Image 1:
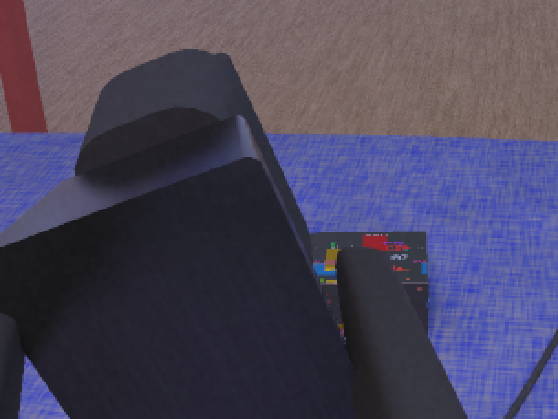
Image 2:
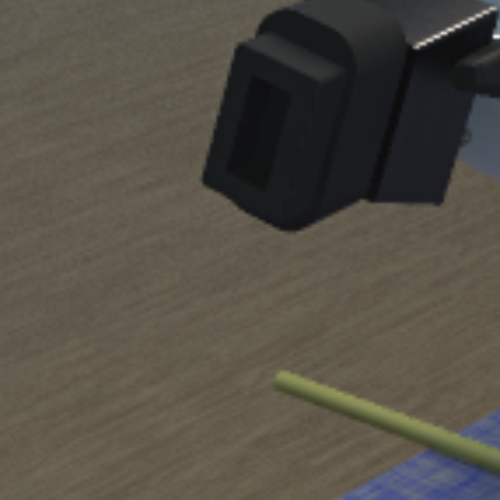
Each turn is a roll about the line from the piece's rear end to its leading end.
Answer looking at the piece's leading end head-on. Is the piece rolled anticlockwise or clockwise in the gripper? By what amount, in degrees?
clockwise, 25°
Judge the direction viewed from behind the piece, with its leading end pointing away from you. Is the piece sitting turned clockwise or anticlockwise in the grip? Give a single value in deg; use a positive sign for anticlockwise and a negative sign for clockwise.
25
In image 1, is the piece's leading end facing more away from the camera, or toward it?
away
